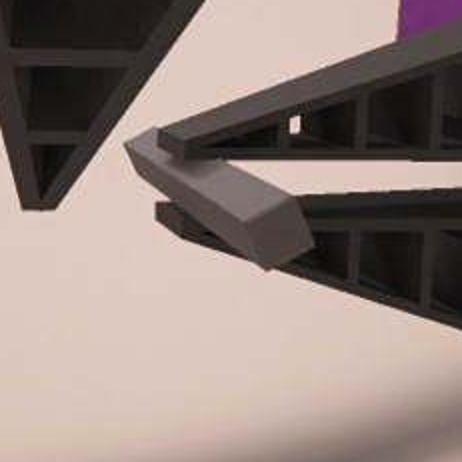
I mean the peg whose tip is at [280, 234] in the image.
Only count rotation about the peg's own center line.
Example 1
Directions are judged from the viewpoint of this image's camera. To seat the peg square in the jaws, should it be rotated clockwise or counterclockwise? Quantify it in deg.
27° clockwise
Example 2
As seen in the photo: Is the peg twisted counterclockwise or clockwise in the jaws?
counterclockwise
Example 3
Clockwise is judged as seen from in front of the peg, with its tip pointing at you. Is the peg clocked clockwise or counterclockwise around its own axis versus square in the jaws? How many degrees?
27° counterclockwise
